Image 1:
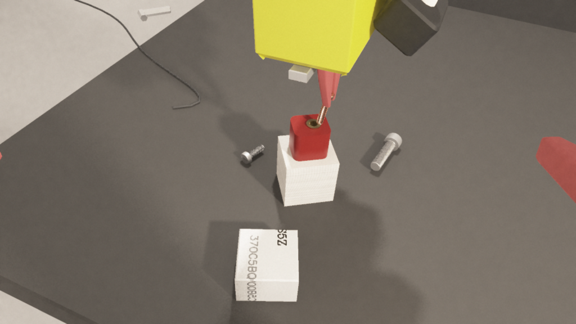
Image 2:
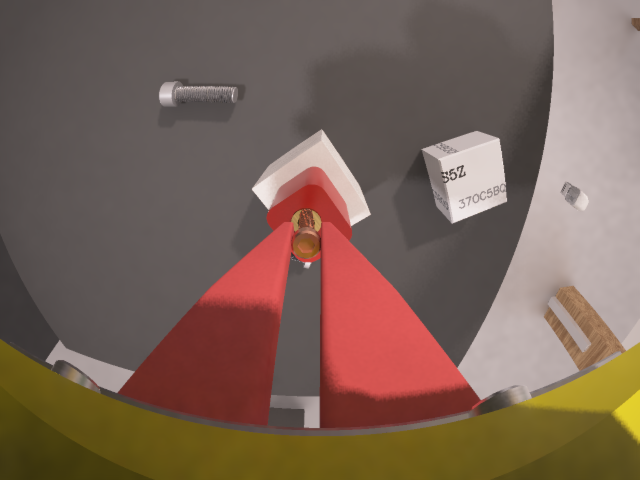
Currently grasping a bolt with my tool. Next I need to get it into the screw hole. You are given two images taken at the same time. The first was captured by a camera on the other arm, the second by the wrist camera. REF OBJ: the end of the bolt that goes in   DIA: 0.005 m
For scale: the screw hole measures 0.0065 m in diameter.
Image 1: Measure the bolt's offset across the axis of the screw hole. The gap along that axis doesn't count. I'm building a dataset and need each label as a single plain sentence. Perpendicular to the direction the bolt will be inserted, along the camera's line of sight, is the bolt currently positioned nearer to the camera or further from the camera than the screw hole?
It is positioned nearer to the camera.
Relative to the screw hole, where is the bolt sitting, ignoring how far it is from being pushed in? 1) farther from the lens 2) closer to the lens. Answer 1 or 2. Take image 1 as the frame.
2
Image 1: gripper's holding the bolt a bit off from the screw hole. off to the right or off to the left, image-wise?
to the right
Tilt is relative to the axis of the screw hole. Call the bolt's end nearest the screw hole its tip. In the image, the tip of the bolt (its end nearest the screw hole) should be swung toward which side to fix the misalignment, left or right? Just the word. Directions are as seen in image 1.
right
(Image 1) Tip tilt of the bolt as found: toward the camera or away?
As found, the tip is tilted 6° away from the camera.
